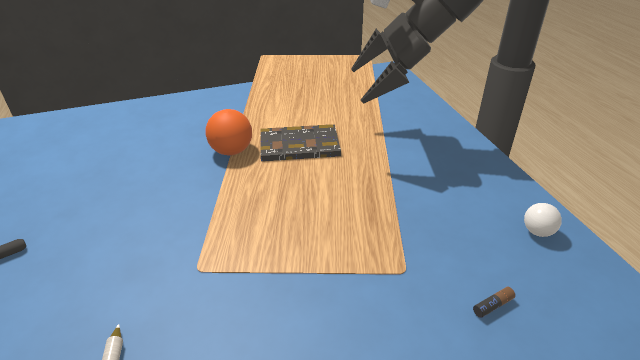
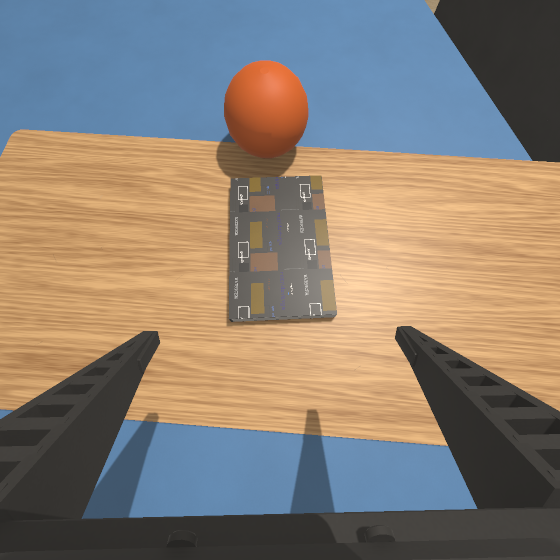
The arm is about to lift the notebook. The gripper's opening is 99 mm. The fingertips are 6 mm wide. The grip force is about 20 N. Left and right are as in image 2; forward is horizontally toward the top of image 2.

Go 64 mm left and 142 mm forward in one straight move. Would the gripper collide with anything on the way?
No
